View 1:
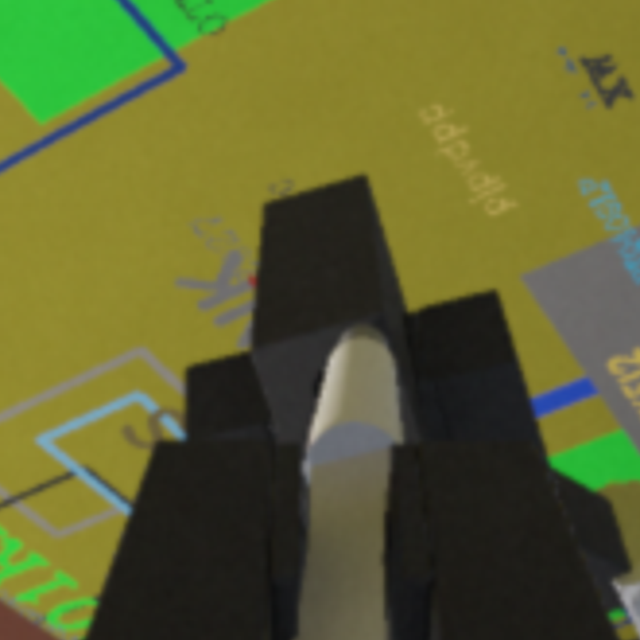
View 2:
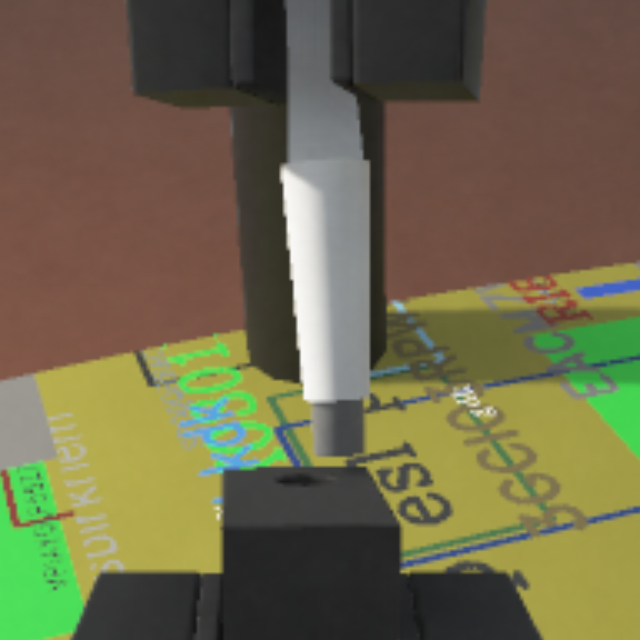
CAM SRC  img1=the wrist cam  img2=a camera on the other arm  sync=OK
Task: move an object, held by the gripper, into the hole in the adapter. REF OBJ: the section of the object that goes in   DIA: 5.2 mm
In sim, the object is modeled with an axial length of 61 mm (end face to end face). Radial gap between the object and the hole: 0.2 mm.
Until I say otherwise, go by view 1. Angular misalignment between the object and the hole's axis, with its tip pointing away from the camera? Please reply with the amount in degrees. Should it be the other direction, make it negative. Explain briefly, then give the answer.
If it were straight, the object would be seen about 23° from end-on
It's seen about 21° from end-on
Its back end leans 23 - 21 = 2° towards the camera, so its tip points away from the camera
Final answer: +2
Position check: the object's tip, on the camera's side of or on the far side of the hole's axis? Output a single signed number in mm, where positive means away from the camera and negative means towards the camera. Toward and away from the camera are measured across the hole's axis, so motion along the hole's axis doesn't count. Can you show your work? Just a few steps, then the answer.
View 1: tip at (363, 348), hole at (341, 389)
View 2: tip at (339, 453), hole at (305, 479)
Let g be the gap along the axis, d the offset away from view 1's camera, and s the offset to the right in view 1
s ≈ 2.5 mm
In view 1 it looks -4.1 mm out along the axis: 0.42 g + 0.91 d - 0.02 s = -4.1
In view 2 it looks 2.5 mm out along the axis: 0.98 g - 0.18 d - 0.03 s = 2.5
Solving: g = 1.7 mm, d = -5.2 mm
Final answer: -5.2
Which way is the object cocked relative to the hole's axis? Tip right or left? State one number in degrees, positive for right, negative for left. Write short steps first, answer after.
Tip at (363, 348)
50 mm back along its center line: (345, 595)
If it were straight, that would be at (383, 618)
The difference has a component of 36.9 px left
At about 13.69 px/mm, that's 36.9 / 13.69 = 2.7 mm
Its back end leans asin(2.7 / 50) = 3° that way, so its tip points right
Final answer: +3
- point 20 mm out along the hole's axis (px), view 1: (345, 479)
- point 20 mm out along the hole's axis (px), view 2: (304, 268)
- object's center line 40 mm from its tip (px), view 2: (319, 49)
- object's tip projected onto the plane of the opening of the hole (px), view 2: (339, 470)
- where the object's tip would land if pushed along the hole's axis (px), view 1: (362, 342)
